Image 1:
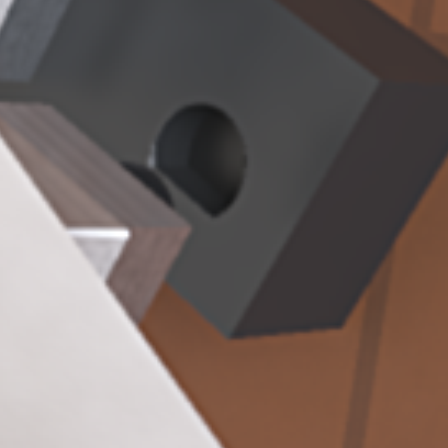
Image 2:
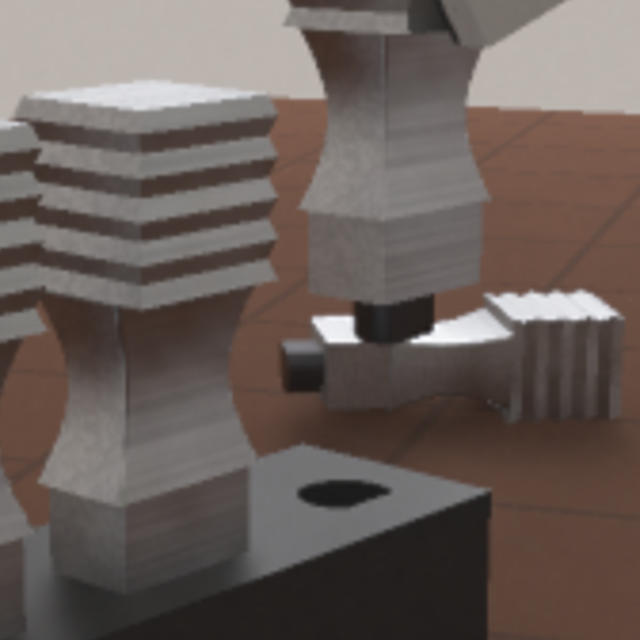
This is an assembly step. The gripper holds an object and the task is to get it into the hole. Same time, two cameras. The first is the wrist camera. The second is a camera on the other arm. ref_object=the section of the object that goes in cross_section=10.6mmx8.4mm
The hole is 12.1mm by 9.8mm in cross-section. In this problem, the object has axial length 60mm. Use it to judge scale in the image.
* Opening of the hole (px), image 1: [197, 161]
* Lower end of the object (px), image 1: [132, 217]
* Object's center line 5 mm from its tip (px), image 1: [98, 218]
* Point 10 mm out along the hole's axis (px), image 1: [136, 161]
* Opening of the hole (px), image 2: [345, 494]
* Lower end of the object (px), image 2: [394, 336]
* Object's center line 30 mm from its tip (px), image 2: [397, 98]
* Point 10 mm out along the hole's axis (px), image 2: [346, 417]
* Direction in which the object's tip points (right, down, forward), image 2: [-0.01, 0.97, 0.24]
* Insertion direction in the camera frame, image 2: [-0.01, 0.97, 0.26]
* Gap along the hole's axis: 19.0 mm
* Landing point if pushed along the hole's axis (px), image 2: [392, 480]
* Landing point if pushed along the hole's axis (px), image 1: [251, 215]
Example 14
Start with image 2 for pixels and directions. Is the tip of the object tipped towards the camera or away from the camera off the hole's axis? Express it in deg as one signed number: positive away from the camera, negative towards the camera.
-1
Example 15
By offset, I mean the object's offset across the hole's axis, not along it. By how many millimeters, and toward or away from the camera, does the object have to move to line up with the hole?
6.5 mm toward the camera.
